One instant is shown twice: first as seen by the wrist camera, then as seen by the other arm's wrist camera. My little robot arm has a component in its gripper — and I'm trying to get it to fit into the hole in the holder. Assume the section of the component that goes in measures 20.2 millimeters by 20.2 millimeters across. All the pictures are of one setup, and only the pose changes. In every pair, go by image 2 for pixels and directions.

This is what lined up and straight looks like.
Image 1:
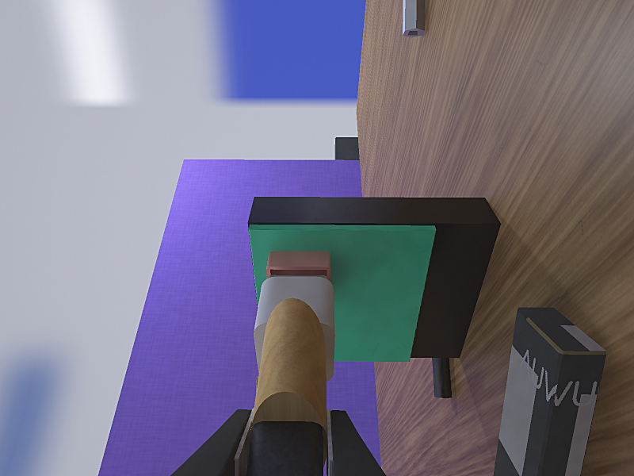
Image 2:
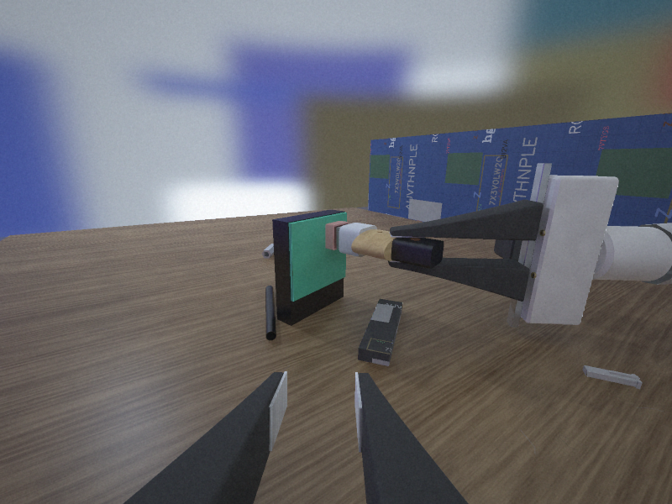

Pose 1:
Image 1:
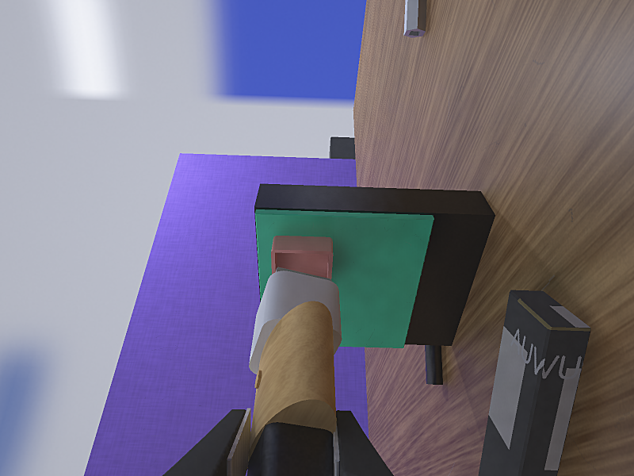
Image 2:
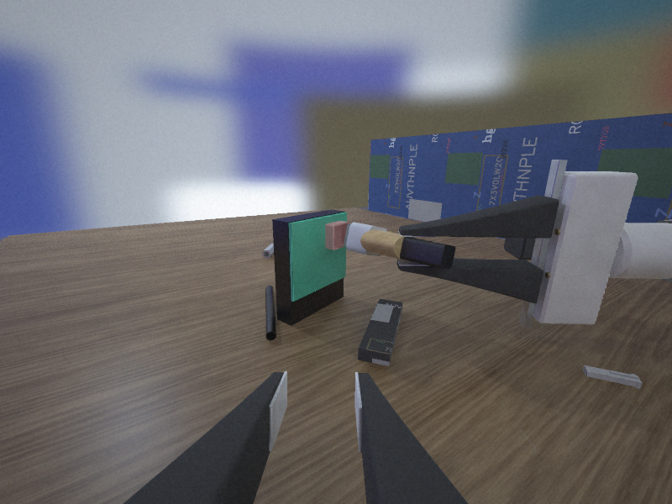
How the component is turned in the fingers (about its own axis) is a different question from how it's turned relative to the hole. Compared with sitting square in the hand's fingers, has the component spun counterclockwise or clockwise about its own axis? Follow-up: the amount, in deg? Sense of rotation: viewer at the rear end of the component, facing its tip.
17 degrees clockwise
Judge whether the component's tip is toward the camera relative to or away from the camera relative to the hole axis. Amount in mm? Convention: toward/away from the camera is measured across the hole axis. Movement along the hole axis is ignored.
0.9 mm away
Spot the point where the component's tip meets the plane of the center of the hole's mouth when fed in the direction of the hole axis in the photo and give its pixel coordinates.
[341, 234]

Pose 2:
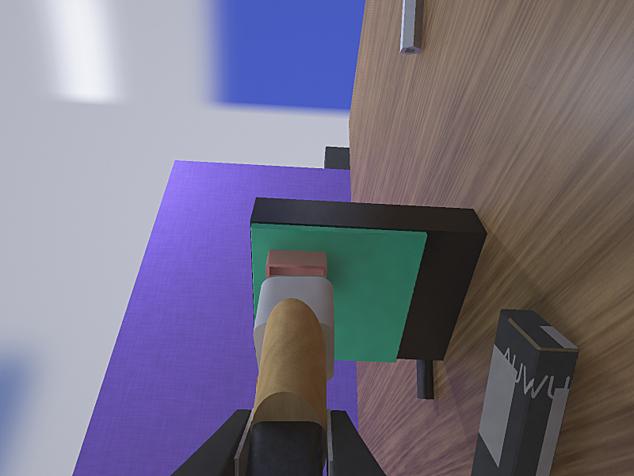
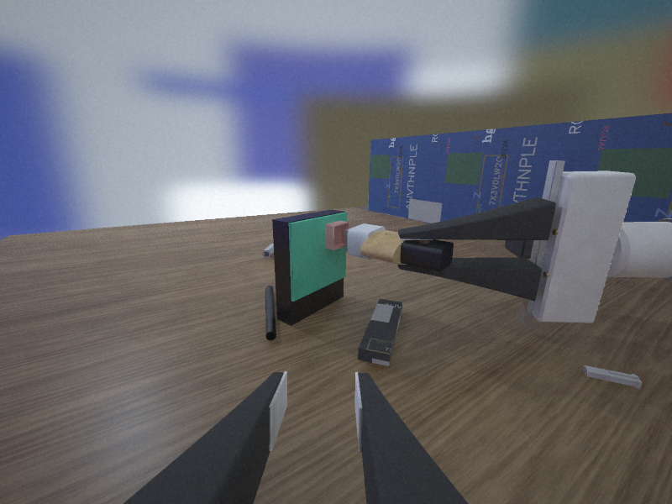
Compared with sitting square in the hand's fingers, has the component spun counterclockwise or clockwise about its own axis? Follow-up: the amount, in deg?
1 degree counterclockwise
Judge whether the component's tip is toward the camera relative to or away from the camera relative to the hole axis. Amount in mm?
4.9 mm away
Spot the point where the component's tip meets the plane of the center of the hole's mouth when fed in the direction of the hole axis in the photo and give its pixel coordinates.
[343, 236]

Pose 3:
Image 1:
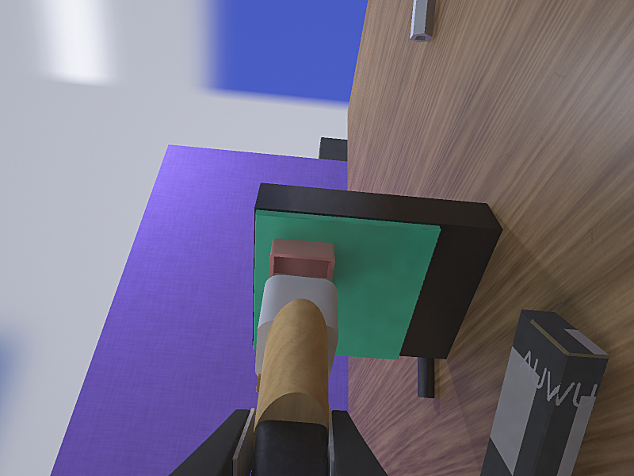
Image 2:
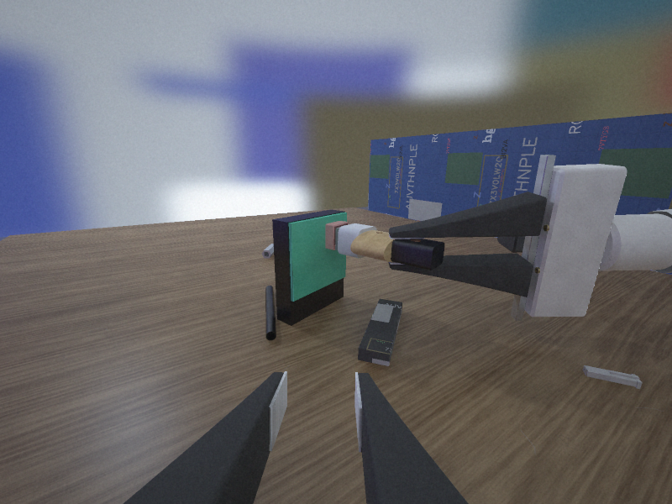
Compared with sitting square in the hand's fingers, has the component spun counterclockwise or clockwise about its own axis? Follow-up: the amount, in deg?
7 degrees clockwise
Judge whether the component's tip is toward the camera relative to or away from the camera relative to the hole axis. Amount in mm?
3.6 mm toward
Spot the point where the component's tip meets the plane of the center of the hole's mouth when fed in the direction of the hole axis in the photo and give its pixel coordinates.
[338, 236]

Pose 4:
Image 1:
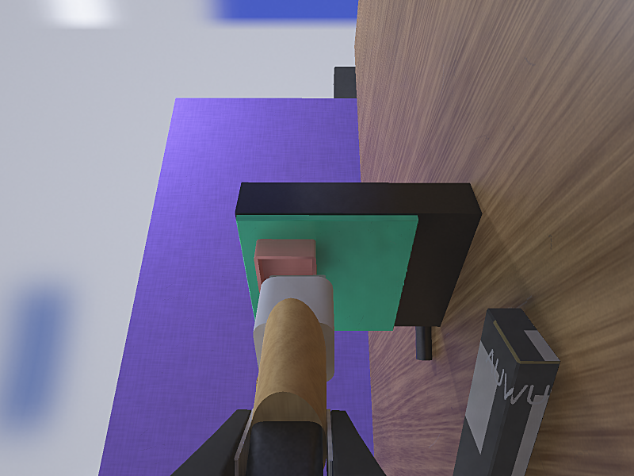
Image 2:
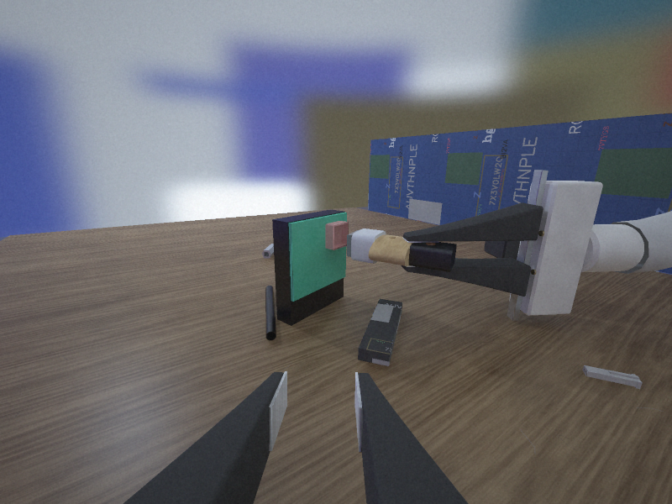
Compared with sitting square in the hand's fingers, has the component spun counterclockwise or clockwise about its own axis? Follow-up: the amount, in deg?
1 degree counterclockwise
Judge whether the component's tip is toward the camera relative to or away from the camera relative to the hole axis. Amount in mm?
3.9 mm away
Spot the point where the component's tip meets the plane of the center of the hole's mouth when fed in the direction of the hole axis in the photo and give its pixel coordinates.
[342, 240]
